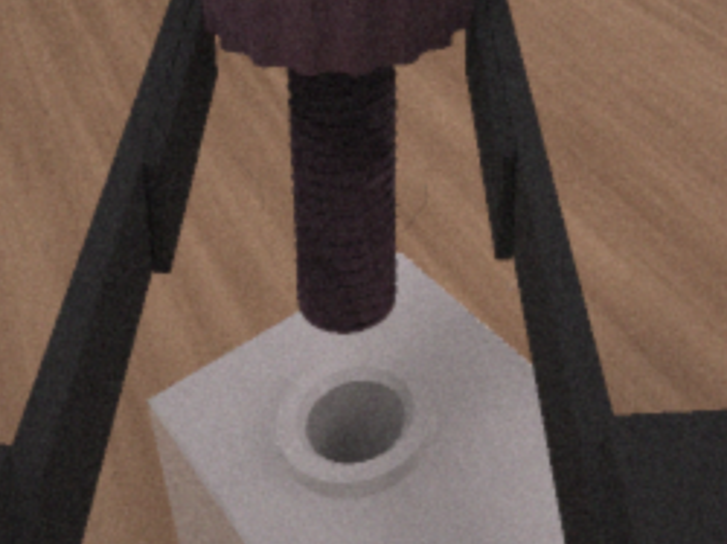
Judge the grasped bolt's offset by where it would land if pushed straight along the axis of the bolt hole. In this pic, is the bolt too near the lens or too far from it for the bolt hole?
Too near
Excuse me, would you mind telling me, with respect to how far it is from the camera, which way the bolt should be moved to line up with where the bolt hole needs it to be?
Farther from the camera
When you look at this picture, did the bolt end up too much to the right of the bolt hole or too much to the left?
right
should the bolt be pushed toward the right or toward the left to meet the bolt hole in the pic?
toward the left
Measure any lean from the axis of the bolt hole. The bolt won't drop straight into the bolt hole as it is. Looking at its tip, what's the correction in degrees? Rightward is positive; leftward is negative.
+5.1°
